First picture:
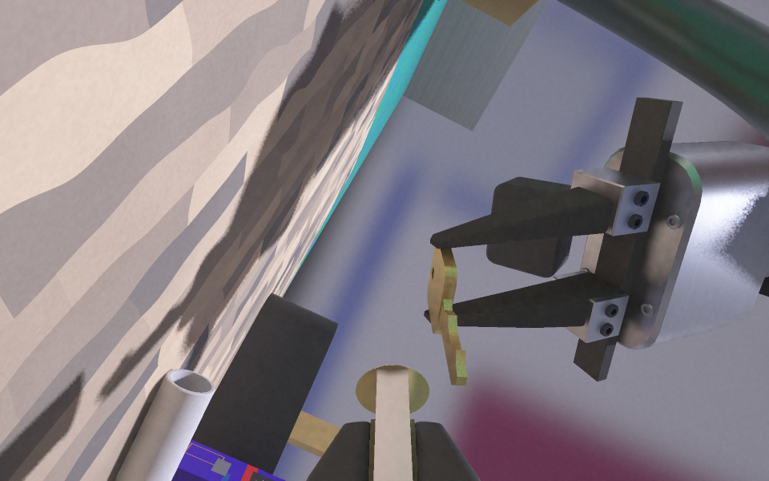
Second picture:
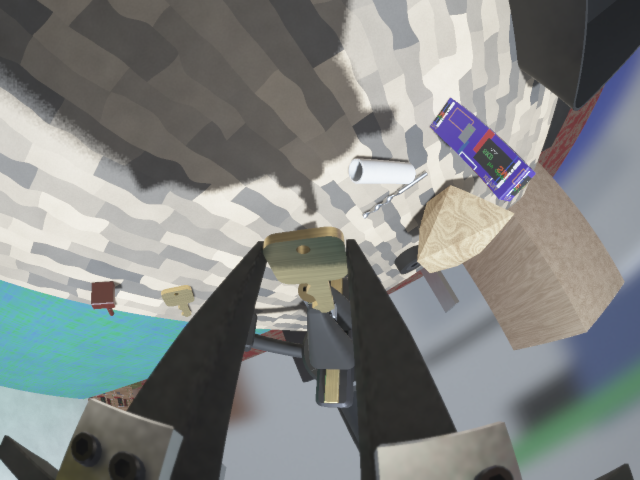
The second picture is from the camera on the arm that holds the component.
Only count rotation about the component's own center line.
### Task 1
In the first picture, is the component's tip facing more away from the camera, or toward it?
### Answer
toward
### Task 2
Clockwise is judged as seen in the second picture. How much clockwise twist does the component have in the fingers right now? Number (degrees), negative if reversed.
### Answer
-3
